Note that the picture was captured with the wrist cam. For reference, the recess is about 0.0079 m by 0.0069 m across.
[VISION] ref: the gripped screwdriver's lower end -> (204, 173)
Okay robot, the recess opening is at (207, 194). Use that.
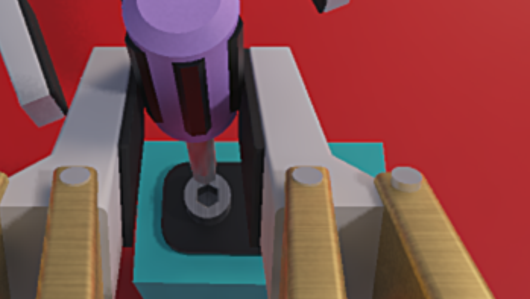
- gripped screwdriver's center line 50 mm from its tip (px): (195, 109)
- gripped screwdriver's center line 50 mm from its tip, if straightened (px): (198, 107)
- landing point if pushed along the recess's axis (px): (207, 199)

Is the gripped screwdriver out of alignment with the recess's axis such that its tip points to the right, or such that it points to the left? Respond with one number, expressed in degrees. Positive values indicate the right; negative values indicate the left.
+1

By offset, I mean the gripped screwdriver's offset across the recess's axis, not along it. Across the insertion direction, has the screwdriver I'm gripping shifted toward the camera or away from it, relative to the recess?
It has shifted toward the camera.

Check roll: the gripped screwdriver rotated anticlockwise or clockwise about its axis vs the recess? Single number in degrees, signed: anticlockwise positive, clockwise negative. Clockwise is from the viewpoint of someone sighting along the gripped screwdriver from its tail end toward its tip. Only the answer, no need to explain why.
+1

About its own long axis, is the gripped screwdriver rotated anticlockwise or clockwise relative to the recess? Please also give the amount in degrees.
anticlockwise, 1°

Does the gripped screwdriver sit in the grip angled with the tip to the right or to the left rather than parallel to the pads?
right

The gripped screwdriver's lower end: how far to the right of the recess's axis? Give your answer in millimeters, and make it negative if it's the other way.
0

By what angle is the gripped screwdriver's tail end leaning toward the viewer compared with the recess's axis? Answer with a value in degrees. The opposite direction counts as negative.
0
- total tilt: 1°
